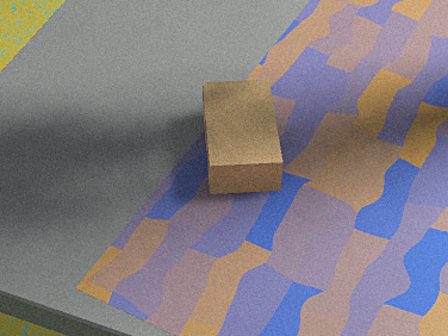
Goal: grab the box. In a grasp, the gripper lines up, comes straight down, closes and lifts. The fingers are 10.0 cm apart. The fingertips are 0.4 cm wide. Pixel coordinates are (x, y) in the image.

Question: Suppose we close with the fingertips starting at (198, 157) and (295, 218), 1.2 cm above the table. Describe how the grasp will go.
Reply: A finger catches its edge, and pushes it aside.
